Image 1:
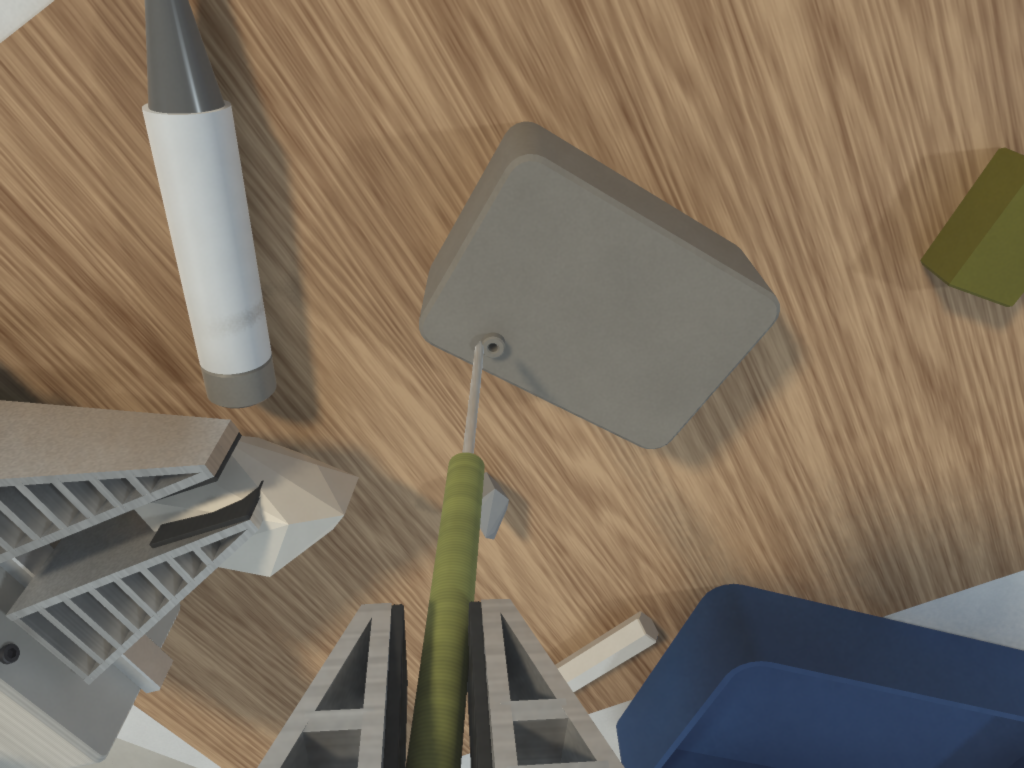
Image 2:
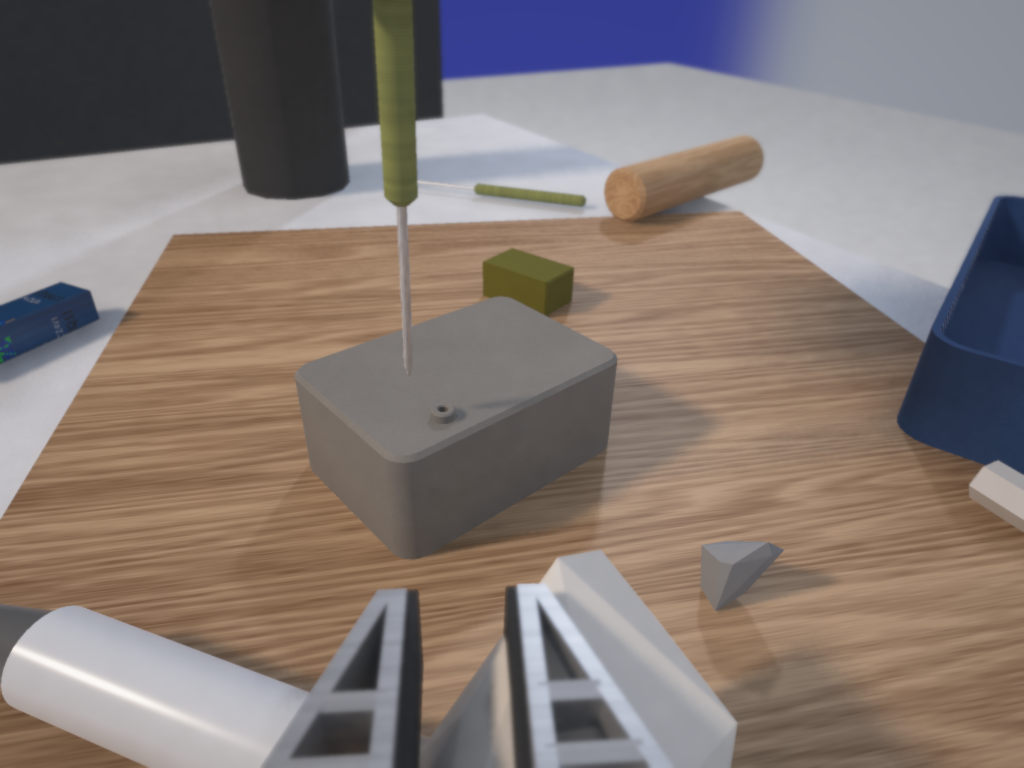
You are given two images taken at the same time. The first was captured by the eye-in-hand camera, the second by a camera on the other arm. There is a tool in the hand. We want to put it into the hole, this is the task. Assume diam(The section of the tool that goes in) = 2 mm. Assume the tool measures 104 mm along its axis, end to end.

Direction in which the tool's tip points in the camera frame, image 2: [-0.06, 0.82, 0.57]
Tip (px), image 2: [409, 376]
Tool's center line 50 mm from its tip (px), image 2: [399, 149]
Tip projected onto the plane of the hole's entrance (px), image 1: [481, 322]
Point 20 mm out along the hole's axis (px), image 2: [440, 331]

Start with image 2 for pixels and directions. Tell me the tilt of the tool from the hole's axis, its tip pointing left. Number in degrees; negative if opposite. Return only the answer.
1

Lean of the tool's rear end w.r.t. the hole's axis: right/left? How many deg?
Right, 1°

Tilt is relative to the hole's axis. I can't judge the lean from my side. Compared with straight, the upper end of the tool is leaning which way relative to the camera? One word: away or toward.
toward
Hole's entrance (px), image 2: [443, 408]
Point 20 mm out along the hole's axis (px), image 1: [492, 395]

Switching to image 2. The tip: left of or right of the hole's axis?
Left

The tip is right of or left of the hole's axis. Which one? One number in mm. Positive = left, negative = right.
7.2
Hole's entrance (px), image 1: [493, 348]
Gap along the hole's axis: 8.7 mm
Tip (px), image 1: [480, 341]
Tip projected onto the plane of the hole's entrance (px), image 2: [411, 408]

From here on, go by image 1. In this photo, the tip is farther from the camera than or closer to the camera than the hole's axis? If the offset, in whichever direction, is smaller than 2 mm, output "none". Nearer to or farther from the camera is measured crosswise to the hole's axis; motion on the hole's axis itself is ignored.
Closer

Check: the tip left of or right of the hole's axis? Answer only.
Left

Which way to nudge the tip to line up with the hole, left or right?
Right
